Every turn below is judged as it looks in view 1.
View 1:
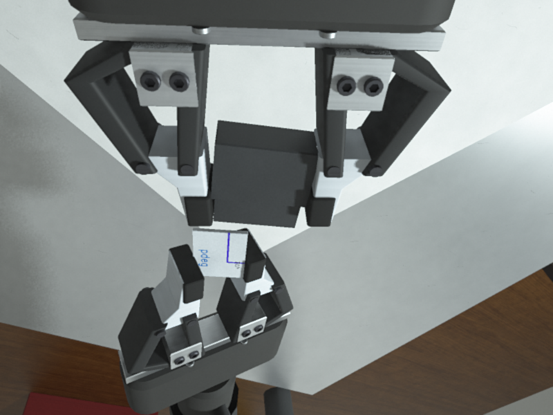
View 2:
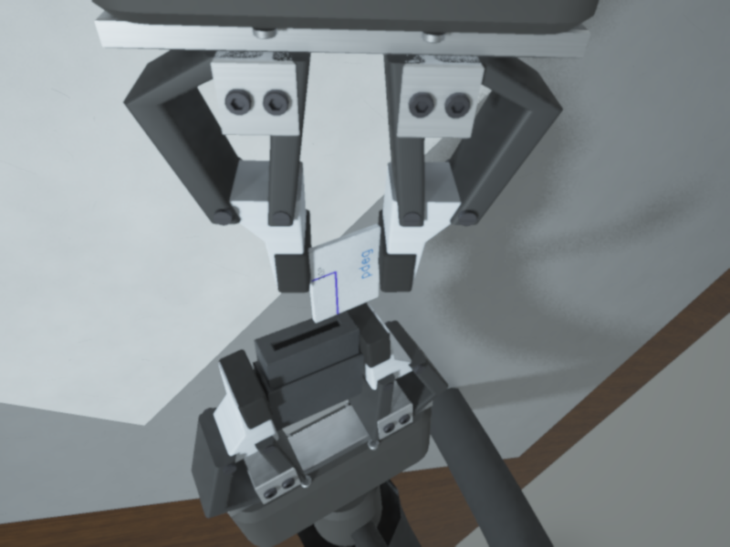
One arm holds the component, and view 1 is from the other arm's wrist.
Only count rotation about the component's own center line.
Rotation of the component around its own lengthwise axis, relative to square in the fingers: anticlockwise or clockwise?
clockwise

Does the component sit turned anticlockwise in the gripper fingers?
no
